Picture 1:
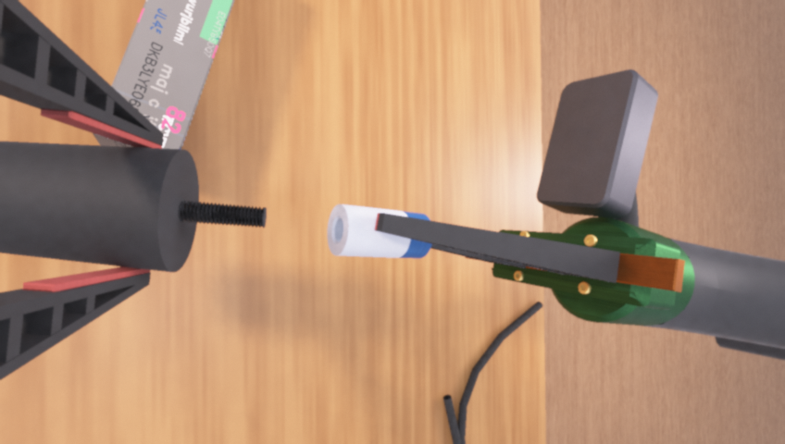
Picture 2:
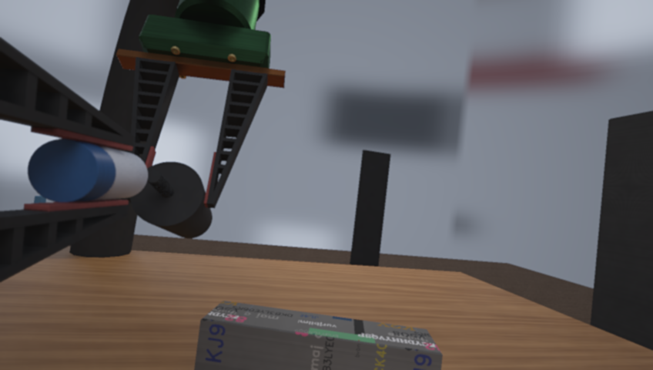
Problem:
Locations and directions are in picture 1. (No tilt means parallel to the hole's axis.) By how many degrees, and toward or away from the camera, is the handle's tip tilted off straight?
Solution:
20 degrees, toward the camera.
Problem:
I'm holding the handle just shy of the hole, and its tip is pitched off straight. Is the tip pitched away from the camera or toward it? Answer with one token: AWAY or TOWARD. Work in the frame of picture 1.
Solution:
TOWARD
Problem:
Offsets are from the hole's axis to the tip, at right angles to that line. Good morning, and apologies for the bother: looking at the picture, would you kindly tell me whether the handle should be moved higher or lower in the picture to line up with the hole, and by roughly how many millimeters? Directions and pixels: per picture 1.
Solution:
Lower, by 1.9 mm
